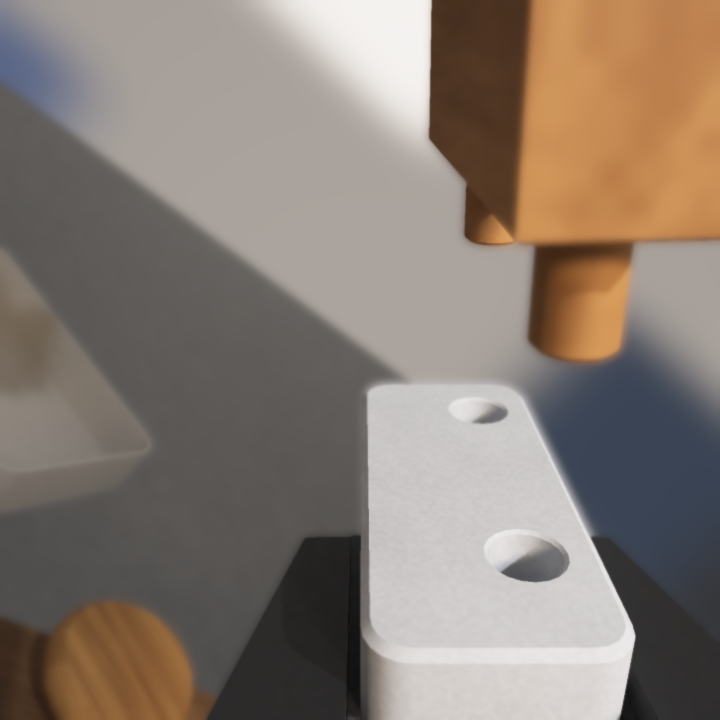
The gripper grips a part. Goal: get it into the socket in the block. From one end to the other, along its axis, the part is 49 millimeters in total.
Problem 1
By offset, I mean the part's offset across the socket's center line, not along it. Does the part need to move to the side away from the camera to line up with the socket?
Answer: Yes
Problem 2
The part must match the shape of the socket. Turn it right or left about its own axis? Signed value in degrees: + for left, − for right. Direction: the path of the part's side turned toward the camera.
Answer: 1.2
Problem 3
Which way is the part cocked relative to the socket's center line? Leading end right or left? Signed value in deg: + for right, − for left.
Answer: 0.7
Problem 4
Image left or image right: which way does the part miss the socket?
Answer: Image right
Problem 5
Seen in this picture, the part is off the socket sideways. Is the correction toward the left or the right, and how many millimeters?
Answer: Toward the left, 1.1 mm
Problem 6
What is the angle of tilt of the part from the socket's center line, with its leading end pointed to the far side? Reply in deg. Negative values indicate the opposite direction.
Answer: 1.7
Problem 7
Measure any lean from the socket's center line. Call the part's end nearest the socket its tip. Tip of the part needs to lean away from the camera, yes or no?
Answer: No
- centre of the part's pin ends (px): [523, 282]
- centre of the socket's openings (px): [498, 469]
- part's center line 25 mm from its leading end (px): [543, 24]
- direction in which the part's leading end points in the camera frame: [0.02, 0.91, 0.41]
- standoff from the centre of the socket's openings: 28.8 mm
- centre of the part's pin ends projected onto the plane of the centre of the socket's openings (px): [503, 508]
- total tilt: 1.9°
